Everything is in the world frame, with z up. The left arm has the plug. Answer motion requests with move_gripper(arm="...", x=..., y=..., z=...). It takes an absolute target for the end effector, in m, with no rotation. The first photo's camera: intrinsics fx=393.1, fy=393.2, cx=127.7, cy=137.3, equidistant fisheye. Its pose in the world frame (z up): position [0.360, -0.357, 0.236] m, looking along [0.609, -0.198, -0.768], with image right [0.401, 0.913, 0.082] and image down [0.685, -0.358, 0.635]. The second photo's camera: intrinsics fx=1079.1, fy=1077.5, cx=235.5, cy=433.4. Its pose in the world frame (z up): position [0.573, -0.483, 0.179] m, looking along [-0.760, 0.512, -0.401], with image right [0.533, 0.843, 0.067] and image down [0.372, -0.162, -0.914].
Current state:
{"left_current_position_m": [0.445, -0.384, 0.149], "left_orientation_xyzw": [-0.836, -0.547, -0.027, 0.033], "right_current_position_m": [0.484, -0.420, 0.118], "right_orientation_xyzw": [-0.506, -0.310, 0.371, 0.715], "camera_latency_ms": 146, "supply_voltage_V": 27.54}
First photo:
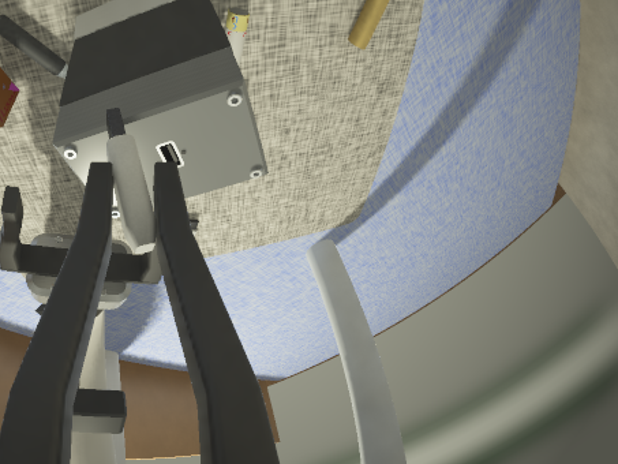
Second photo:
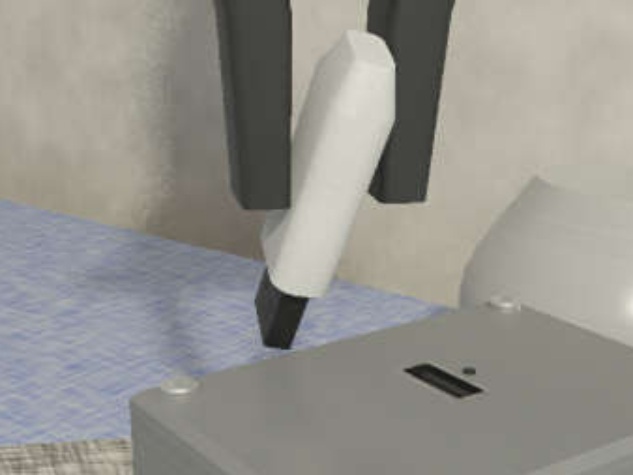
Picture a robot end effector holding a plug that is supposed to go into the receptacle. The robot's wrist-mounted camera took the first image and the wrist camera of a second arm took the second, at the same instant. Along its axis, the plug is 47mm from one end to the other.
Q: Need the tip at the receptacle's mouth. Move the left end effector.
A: move_gripper(arm="left", x=0.473, y=-0.372, z=0.148)
